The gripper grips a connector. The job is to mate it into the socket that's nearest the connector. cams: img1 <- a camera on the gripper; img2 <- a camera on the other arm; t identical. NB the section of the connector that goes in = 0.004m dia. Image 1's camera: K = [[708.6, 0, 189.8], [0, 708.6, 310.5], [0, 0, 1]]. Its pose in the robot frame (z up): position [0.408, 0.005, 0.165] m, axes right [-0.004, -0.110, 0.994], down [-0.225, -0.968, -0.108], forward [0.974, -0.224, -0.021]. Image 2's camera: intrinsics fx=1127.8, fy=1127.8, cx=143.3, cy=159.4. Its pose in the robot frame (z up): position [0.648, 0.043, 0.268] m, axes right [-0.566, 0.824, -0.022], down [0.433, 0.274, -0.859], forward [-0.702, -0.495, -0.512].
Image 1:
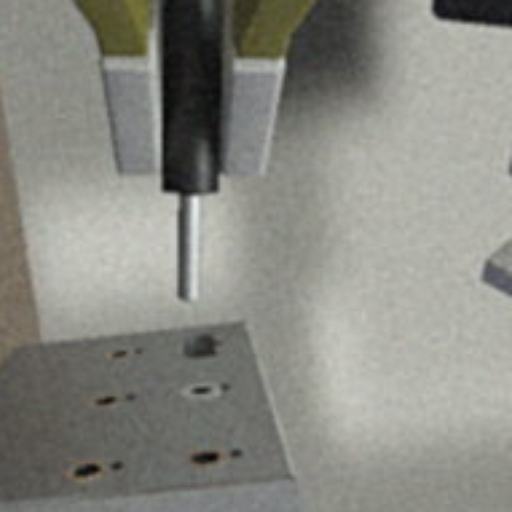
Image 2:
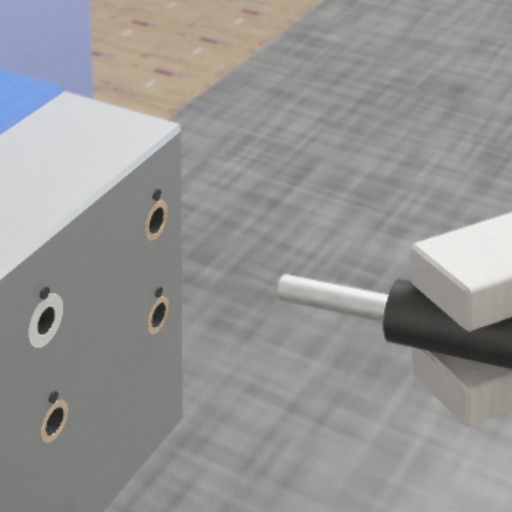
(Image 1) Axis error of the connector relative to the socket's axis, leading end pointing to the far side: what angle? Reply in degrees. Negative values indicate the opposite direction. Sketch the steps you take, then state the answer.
If it were straight, the connector would be seen about 76° from end-on
It's seen about 73° from end-on
Its rear end leans 76 - 73 = 3° to the near side, so its leading end points to the far side
So: 3

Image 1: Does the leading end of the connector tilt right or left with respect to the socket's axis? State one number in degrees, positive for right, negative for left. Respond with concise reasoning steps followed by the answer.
Leading end at (189, 299)
30 mm back along its center line: (191, 112)
If it were straight, that would be at (167, 113)
The difference has a component of 23.3 px right
At about 6.47 px/mm, that's 23.3 / 6.47 = 3.6 mm
Its rear end leans asin(3.6 / 30) = 7° that way, so its leading end points left
So: -7

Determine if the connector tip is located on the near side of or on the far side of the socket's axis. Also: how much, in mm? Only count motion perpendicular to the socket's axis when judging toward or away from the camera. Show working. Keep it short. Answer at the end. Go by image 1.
Image 1: leading end at (189, 299), socket at (205, 458)
Image 2: leading end at (279, 287), socket at (156, 220)
Let g be the gap along the axis, d the offset away from image 1's camera, and s the offset to the right in image 1
s ≈ 0.3 mm
In image 1 it looks 25.9 mm out along the axis: 0.89 g + 0.45 d = 25.9
In image 2 it looks 21.1 mm out along the axis: 0.89 g - 0.34 d - 0.29 s = 21.1
Solving: g = 26.1 mm, d = 6.0 mm
So: 6.0 mm to the far side

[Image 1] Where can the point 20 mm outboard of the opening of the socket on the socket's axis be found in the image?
(192, 344)

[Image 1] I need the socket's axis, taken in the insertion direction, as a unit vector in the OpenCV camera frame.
[0.11, 0.96, 0.26]

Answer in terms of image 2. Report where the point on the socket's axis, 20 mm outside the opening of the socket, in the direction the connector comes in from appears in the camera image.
(263, 256)

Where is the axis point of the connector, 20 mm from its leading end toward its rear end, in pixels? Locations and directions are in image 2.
(407, 313)

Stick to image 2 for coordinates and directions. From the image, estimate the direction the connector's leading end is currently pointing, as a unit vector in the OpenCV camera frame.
[-0.86, -0.13, 0.50]

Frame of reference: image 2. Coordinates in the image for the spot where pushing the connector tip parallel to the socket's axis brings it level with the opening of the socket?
(137, 237)

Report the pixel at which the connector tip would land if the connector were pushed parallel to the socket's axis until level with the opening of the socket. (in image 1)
(205, 442)

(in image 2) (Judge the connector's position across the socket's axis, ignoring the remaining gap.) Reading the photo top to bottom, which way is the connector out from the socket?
Toward the bottom

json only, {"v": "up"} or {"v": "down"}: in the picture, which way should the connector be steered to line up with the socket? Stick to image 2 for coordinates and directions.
{"v": "up"}
